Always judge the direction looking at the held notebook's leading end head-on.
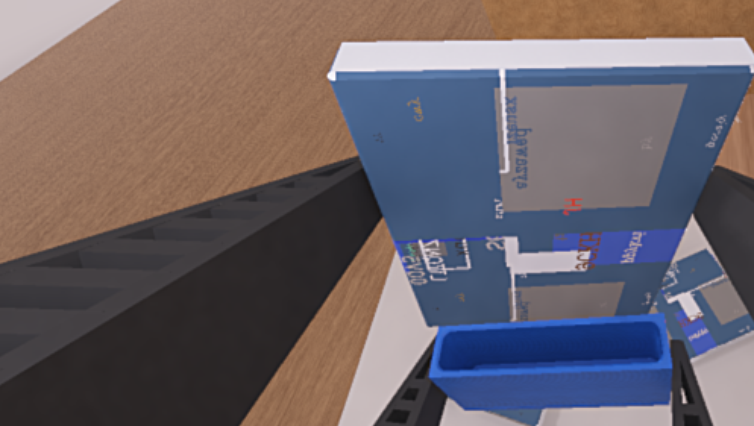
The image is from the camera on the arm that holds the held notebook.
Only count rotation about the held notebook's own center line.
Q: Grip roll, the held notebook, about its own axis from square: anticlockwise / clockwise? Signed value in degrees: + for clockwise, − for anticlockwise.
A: 5.2
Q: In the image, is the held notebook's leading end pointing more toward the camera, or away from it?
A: away
